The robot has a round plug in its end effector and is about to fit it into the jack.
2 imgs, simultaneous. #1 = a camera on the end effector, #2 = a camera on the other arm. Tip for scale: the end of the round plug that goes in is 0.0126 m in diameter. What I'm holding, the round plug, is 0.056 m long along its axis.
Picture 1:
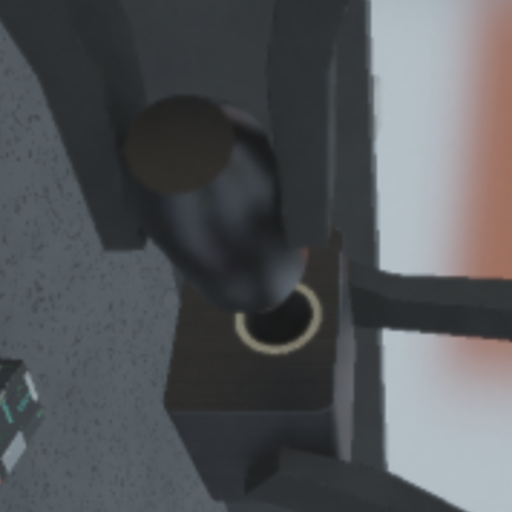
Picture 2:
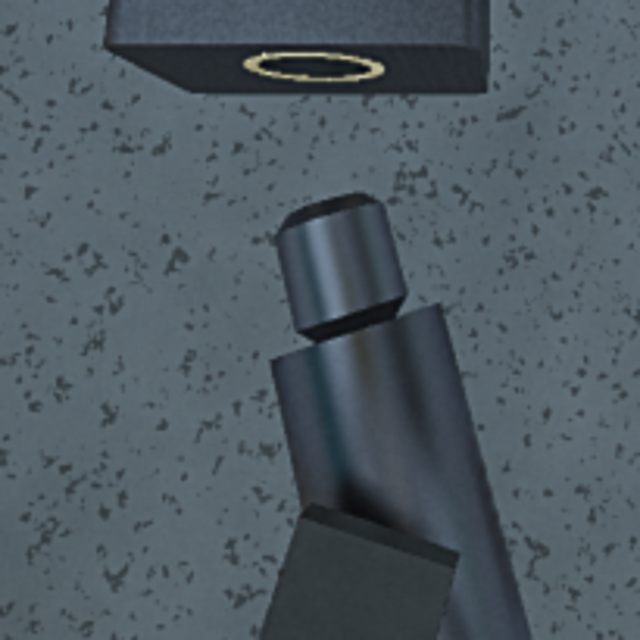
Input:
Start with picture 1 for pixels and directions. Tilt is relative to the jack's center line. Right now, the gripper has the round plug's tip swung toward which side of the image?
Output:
Right
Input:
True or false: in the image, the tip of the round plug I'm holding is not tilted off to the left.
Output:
True
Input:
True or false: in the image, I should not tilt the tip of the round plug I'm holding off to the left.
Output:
False
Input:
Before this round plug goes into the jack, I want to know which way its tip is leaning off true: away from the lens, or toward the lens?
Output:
Away from the lens
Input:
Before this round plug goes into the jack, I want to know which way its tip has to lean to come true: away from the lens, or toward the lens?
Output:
Toward the lens
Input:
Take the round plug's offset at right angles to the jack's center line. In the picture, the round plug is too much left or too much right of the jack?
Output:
Too much left
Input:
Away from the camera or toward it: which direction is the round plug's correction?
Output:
Away from the camera.
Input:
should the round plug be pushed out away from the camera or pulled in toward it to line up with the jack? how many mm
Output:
pushed out away from the camera, 1.9 mm
